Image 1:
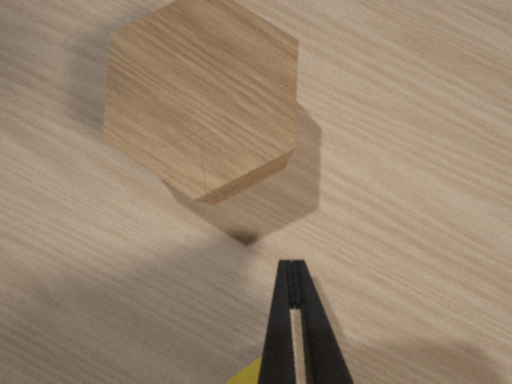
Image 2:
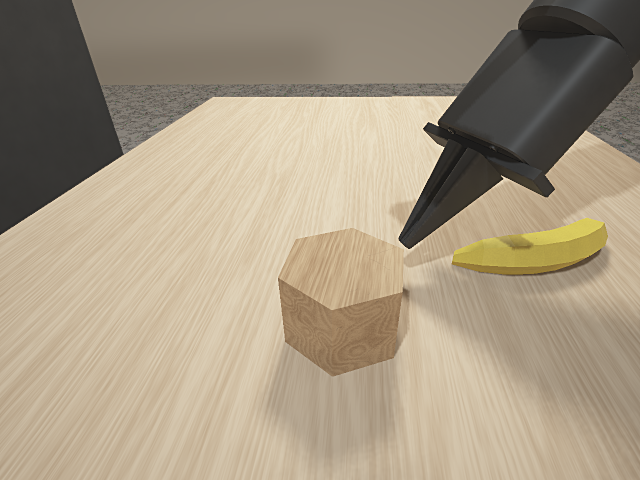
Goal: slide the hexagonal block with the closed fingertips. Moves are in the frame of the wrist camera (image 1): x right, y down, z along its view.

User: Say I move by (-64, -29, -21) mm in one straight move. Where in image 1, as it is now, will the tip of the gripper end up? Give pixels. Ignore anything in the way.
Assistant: (75, 177)

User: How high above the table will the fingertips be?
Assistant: 47 mm

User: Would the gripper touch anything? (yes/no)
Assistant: no

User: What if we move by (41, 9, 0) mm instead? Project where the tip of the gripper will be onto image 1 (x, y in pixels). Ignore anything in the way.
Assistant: (411, 289)

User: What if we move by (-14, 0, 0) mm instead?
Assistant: (249, 263)

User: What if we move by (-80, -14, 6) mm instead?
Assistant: (66, 221)

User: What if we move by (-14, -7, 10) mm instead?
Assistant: (251, 238)

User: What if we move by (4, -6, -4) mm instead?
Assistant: (304, 248)
